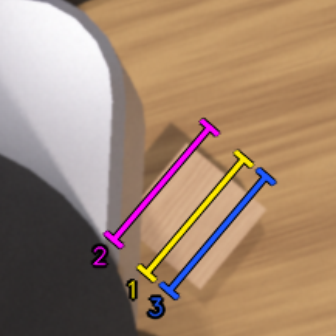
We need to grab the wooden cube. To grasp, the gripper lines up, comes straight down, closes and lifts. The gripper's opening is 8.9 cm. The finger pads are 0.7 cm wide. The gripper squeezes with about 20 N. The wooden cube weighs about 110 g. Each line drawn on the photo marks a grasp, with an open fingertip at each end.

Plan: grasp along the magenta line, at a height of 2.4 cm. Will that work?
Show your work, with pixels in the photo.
Open fingertips: (113, 239) and (209, 127)
Way in: clear.
The fingers overlap it by 3.3 cm from their tips.
Width at the pads: 5.6 cm
Once gripped, the pads press on it head-on.
Weight: about 110 g
Center of mass: (192, 213), 2.8 cm horizontally from the middle of where it's gripped
The pads can hold that.
Answer: Yes
